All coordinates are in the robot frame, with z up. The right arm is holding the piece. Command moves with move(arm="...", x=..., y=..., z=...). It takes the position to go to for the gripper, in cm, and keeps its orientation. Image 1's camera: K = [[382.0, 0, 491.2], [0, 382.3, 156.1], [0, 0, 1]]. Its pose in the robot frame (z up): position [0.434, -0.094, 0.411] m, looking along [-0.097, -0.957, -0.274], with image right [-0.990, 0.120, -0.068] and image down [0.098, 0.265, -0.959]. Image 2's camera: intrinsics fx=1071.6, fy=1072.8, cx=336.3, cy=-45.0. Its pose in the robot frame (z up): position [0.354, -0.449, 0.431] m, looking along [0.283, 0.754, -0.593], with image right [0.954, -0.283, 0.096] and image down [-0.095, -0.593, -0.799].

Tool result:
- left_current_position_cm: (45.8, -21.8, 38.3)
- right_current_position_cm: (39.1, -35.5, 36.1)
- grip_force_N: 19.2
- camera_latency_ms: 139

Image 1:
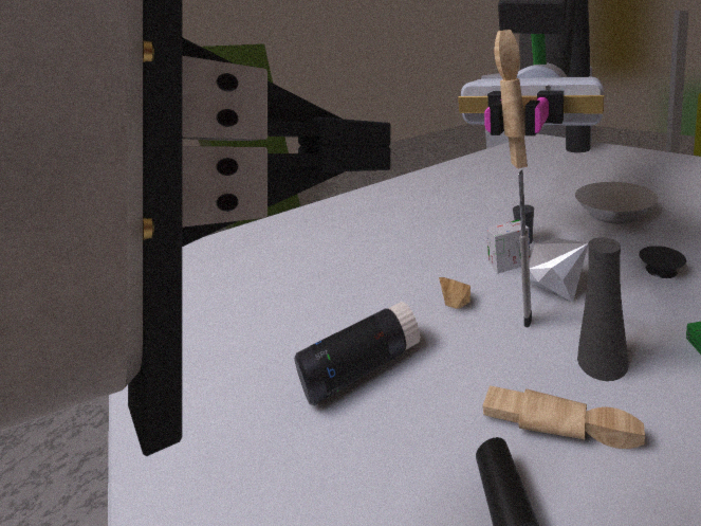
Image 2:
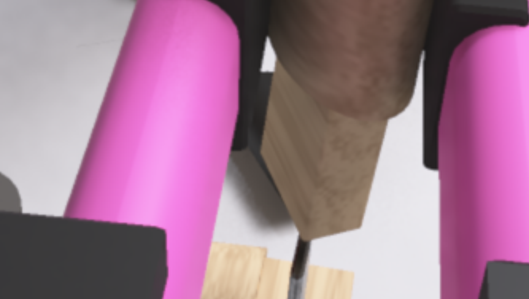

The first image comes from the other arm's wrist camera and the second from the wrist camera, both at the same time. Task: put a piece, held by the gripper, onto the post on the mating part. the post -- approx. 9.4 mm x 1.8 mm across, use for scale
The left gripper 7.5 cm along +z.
move(arm="left", x=45.8, y=-21.8, z=45.8)
